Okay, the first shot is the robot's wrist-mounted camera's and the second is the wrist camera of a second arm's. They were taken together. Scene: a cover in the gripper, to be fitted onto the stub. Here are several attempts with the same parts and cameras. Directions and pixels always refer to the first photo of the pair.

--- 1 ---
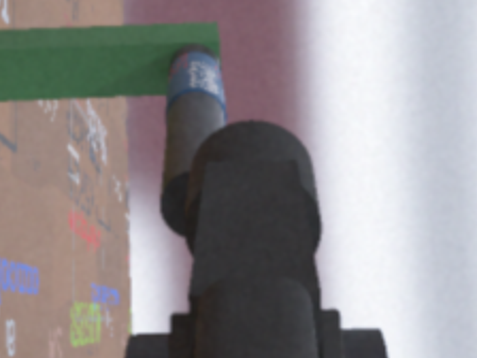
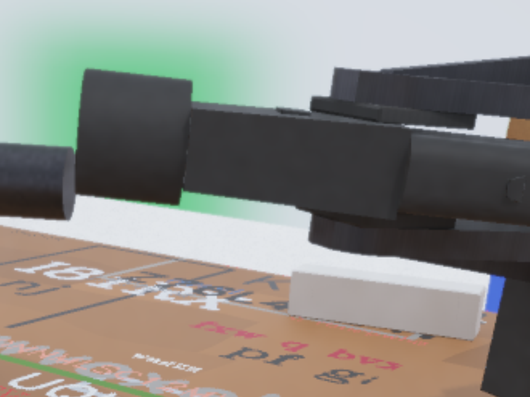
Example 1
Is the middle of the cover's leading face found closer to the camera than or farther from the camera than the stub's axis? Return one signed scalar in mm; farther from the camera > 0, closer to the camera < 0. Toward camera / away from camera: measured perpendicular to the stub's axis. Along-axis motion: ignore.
-5.0
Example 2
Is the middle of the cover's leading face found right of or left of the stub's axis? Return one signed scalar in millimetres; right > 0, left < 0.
9.1
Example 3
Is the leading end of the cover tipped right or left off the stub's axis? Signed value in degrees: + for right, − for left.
4
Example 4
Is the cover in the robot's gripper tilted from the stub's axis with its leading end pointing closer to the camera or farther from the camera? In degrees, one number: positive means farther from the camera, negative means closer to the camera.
-8

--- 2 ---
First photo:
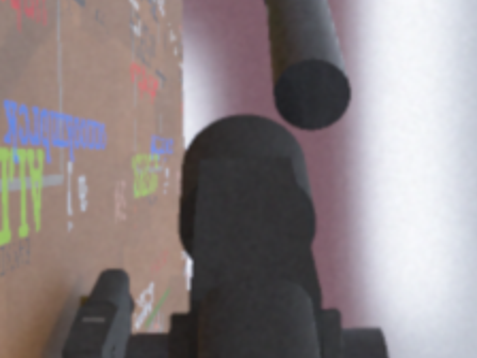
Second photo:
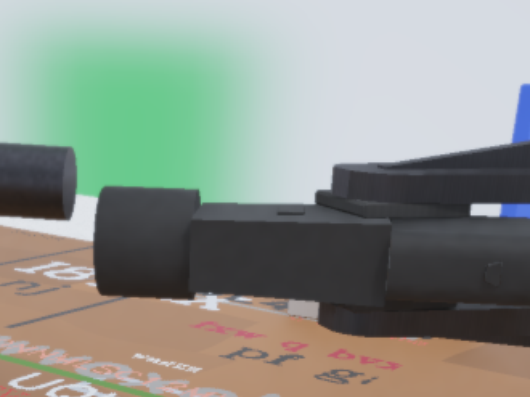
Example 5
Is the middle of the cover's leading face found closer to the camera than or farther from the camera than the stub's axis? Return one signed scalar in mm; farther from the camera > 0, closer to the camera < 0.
9.7
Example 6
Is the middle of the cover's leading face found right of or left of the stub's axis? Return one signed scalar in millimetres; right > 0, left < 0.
-11.5
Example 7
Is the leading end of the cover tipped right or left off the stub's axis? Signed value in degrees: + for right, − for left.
-2
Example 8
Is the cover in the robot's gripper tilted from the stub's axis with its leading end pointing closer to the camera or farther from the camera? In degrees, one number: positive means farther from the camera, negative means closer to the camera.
0

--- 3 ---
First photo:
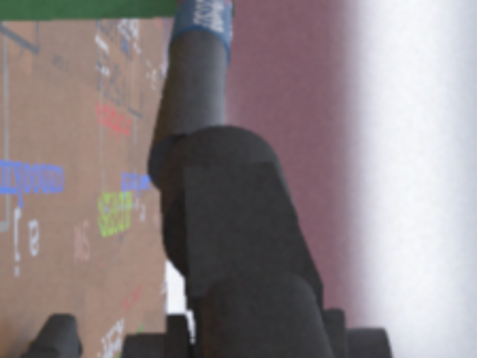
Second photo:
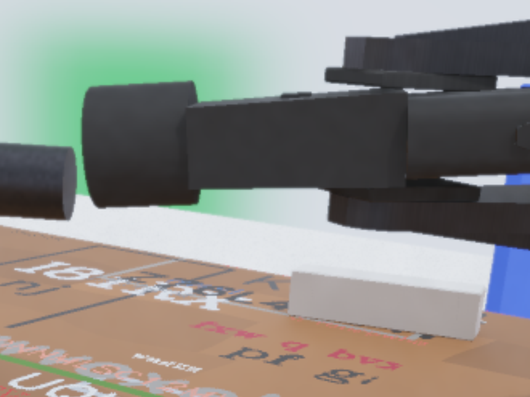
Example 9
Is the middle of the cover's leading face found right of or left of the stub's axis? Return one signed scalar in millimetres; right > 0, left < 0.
5.9
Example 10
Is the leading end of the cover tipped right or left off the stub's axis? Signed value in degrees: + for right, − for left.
-6
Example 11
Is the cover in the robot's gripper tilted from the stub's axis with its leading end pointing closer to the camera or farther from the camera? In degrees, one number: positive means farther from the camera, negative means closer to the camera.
2

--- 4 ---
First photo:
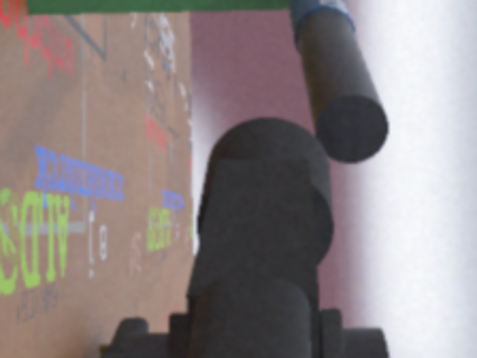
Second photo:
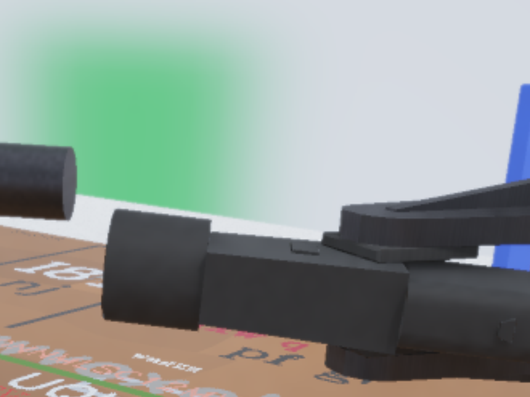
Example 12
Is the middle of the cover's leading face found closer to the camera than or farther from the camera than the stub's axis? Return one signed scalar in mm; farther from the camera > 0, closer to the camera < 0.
2.0
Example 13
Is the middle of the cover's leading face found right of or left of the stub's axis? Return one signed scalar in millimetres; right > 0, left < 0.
-14.2
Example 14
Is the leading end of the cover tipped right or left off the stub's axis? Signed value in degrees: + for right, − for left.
4
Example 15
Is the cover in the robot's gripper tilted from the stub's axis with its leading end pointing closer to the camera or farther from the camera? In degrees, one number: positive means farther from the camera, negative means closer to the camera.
-2
